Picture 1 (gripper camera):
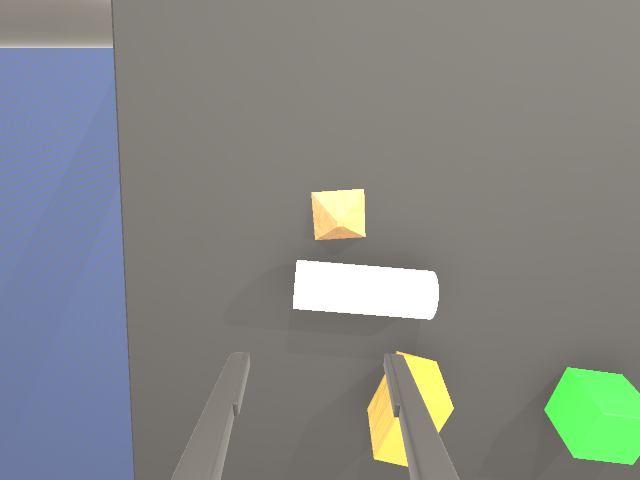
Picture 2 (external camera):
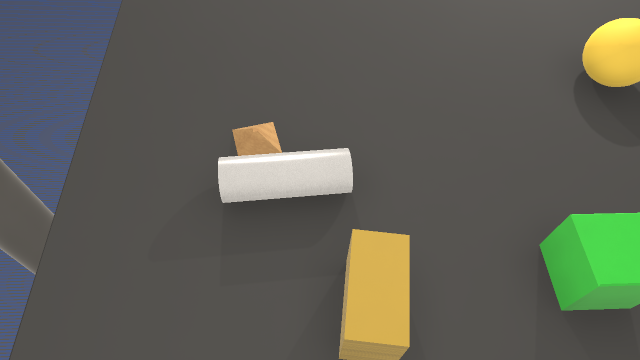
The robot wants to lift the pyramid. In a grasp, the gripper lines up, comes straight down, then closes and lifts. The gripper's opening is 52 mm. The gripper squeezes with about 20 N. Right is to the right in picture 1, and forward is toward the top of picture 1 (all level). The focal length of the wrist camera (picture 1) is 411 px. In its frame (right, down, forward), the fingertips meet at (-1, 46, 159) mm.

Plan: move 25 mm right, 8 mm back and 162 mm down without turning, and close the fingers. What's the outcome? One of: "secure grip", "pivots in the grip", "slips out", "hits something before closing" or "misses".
slips out

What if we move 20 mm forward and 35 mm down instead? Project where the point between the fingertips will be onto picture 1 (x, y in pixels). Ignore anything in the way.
(317, 268)

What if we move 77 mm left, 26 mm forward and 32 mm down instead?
(137, 260)

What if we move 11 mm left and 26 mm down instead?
(292, 318)

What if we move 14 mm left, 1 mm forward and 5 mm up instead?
(279, 364)

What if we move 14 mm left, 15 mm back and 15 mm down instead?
(286, 360)

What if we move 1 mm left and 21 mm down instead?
(316, 325)

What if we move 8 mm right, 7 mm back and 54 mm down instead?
(333, 298)
